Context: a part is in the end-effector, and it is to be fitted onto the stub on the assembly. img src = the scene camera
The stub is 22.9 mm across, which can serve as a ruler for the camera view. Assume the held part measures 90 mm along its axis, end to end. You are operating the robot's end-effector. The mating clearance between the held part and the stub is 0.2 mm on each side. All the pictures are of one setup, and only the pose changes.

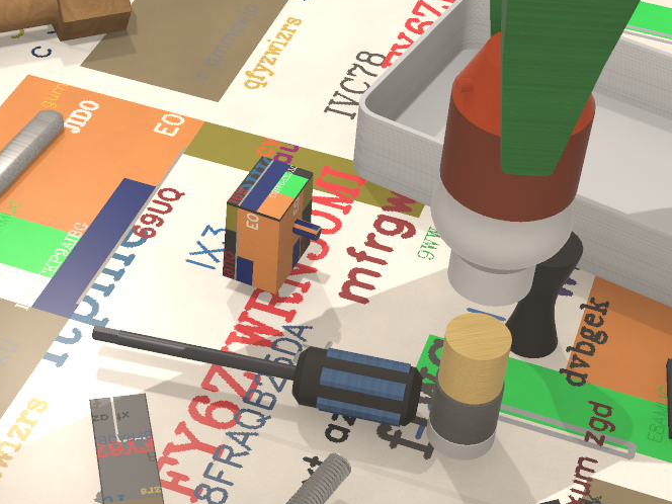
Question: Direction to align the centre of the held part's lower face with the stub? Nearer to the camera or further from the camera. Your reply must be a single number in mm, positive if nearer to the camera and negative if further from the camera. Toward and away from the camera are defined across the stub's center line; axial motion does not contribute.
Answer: 0.0
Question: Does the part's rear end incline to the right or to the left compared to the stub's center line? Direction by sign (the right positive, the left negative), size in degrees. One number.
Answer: 0
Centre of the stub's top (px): (478, 336)
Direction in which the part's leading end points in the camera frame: [-0.05, 0.75, 0.66]
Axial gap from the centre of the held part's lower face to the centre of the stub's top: 27.6 mm

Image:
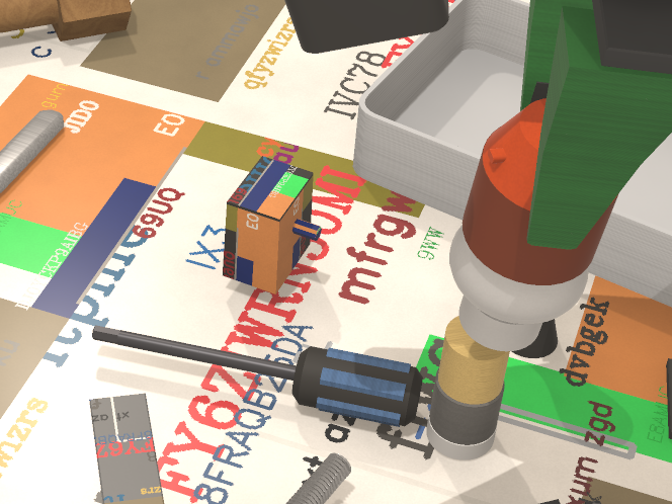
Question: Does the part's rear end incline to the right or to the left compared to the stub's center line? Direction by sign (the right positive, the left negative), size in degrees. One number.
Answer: 5
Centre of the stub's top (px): (478, 336)
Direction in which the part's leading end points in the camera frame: [-0.12, 0.67, 0.74]
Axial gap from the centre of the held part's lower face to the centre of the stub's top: 8.7 mm

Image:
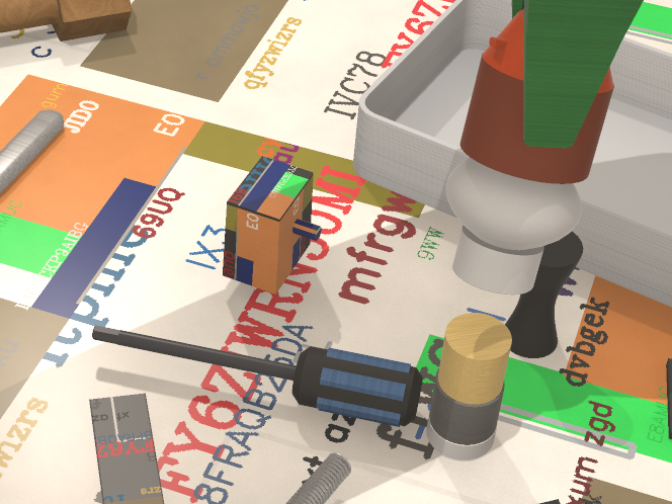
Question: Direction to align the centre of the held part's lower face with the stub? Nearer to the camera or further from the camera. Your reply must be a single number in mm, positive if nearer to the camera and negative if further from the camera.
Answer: 8.5
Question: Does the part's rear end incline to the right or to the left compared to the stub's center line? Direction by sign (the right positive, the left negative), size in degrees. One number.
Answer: 4
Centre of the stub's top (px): (478, 336)
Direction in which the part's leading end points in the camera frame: [-0.19, 0.90, 0.38]
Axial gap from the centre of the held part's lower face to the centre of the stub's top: 20.7 mm

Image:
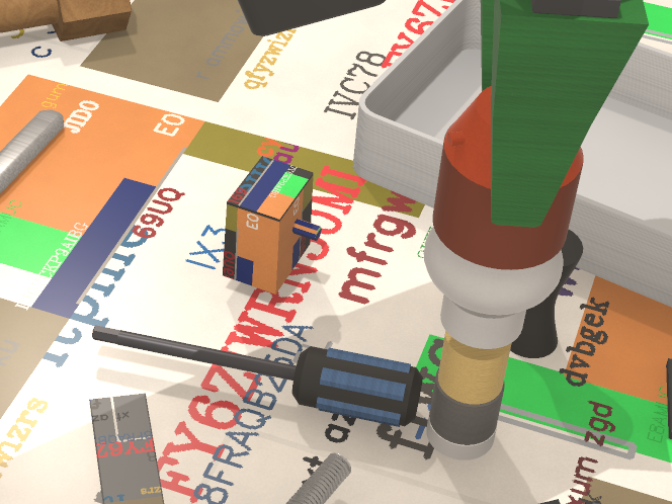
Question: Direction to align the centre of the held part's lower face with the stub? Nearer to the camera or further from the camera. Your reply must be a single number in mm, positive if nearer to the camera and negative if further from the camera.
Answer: 0.0
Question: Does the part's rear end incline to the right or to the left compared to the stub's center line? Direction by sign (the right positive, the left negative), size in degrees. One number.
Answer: 0
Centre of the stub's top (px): (478, 336)
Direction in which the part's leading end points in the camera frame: [-0.05, 0.75, 0.66]
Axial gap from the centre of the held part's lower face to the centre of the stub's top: 7.8 mm

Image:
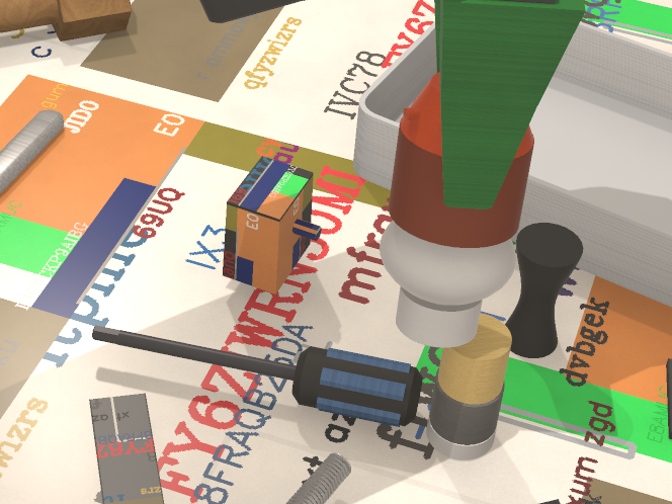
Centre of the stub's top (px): (478, 336)
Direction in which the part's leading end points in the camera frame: [-0.09, 0.87, 0.49]
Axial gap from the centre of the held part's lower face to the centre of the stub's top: 3.0 mm

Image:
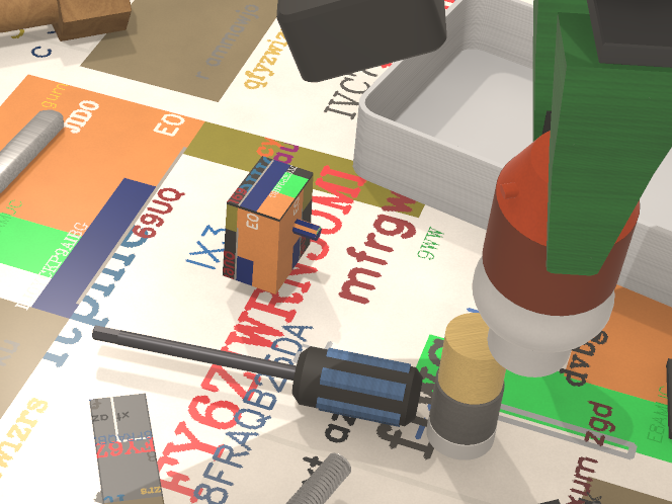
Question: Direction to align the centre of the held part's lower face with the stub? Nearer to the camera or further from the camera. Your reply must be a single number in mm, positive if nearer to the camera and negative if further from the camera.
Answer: -5.9
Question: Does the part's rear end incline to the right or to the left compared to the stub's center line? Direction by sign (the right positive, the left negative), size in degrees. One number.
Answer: 1
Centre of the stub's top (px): (478, 336)
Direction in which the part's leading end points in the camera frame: [-0.04, 0.65, 0.76]
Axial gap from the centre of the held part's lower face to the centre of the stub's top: 7.2 mm

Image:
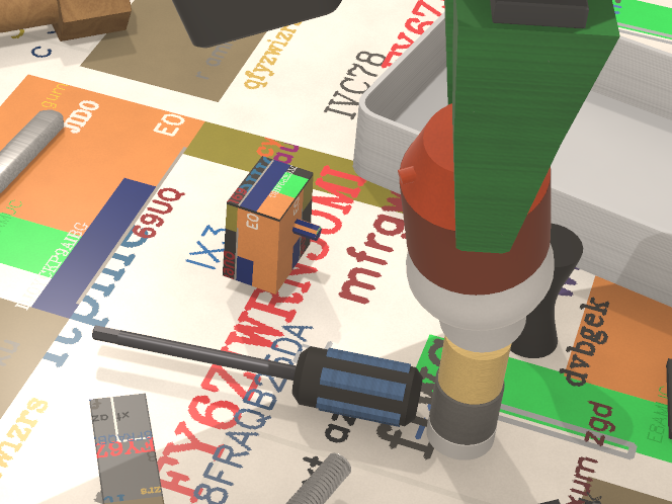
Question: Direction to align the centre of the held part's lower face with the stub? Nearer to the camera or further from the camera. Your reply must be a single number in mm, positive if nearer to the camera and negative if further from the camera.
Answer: -17.3
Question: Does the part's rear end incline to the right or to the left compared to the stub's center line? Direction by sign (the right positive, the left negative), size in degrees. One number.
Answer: -8
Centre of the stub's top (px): (478, 336)
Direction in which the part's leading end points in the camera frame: [0.13, 0.60, 0.79]
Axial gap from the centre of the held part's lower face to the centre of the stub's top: 26.1 mm

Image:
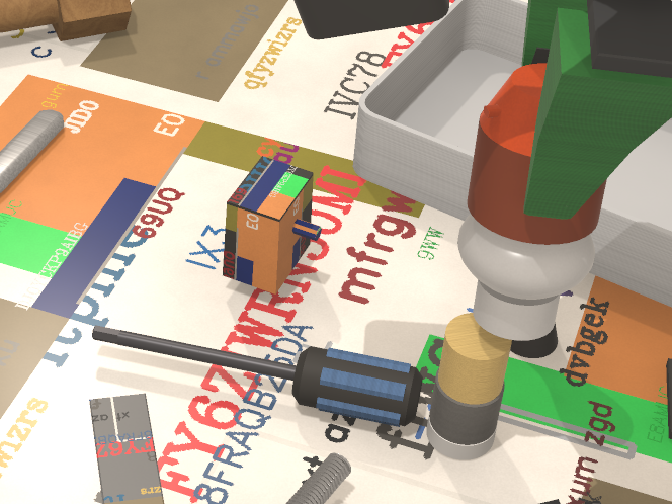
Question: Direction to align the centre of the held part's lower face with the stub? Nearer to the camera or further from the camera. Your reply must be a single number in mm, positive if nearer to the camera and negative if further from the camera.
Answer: 6.8
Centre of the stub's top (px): (478, 336)
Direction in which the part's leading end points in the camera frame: [-0.07, 0.84, 0.53]
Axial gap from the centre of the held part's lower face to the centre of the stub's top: 5.6 mm
